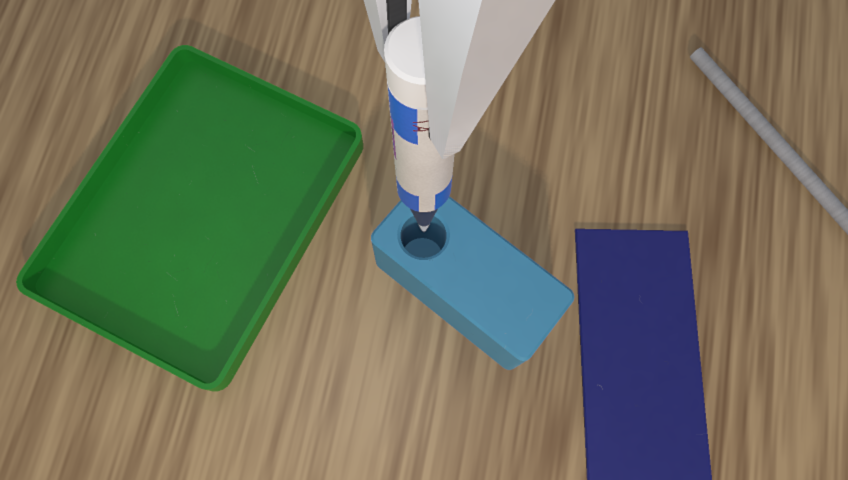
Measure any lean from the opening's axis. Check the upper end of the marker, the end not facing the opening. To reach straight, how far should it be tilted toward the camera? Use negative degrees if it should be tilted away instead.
3°
